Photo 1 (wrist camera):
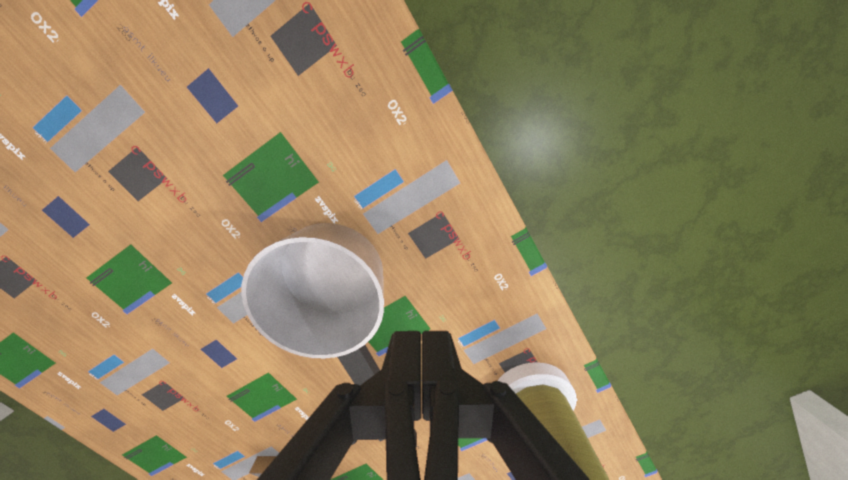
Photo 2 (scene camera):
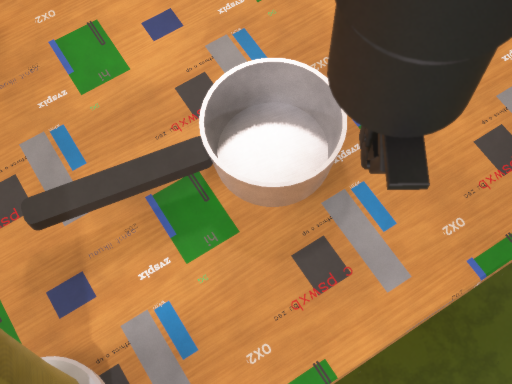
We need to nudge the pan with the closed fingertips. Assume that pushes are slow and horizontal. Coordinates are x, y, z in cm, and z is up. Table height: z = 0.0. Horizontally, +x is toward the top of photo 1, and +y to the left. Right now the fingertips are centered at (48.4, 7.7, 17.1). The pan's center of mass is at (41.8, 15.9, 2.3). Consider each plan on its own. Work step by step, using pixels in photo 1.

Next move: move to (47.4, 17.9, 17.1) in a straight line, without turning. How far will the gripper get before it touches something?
Path of the gripper's tip: (421, 347) to (165, 368)
Height above the table: 17.1 cm to 17.1 cm
Nothing is in the way.
Answer: All the way

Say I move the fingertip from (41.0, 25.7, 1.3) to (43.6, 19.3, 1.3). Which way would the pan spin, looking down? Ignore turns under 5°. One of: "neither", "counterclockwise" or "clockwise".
Center of mass: (331, 293)
Path: (232, 296) to (295, 271)
Looking along the push, its line passes 3.0 cm left of the center of mass.
Pushing on the left turns it clockwise.
Answer: clockwise

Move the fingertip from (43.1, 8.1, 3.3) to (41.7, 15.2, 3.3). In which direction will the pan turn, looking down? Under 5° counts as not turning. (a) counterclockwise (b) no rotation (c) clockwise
Center of mass: (331, 293)
Path: (416, 286) to (336, 300)
Looking along the push, its line passes 0.2 cm left of the center of mass.
That leaves almost no lever to turn it.
Answer: b
